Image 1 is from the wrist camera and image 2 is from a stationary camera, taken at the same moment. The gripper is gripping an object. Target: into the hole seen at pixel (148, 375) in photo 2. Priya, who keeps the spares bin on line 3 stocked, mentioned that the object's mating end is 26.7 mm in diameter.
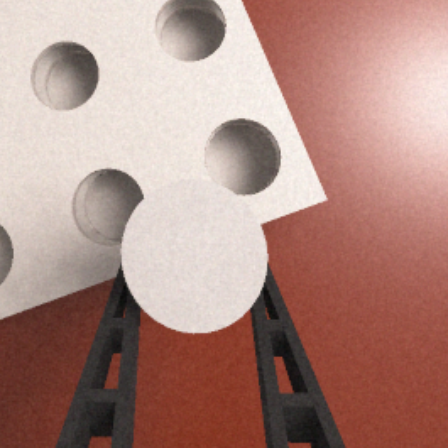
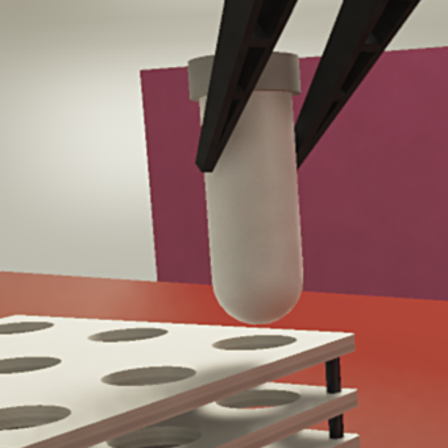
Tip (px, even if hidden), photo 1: [193, 246]
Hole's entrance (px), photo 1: [108, 206]
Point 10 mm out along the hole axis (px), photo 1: [102, 207]
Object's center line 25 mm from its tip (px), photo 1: [193, 248]
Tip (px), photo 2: [260, 323]
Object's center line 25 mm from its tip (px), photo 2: [255, 238]
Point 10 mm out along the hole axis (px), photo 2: [145, 341]
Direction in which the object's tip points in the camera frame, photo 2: [0.06, 0.99, 0.11]
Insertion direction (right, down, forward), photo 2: [0.05, 0.98, 0.21]
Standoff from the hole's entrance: 0.0117 m
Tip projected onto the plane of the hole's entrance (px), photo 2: [263, 362]
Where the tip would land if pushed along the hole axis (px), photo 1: [195, 243]
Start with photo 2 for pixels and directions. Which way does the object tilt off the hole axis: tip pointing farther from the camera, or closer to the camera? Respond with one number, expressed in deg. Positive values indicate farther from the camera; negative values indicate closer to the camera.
-6
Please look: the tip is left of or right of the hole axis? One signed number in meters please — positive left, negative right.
-0.0336
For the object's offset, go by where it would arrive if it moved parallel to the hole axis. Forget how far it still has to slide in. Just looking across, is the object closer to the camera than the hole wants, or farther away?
farther away
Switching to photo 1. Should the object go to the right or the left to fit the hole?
It should go to the left.
